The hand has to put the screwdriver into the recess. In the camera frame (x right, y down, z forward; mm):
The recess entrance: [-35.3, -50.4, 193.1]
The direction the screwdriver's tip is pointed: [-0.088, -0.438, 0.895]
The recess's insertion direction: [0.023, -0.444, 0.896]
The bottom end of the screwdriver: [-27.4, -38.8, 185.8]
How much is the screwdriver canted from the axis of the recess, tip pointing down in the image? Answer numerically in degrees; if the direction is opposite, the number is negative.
0
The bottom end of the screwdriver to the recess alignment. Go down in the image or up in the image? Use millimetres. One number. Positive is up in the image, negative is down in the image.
7.2
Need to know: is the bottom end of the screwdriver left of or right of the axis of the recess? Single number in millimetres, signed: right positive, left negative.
8.2
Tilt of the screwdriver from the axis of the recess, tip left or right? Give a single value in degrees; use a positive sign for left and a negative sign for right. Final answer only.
6
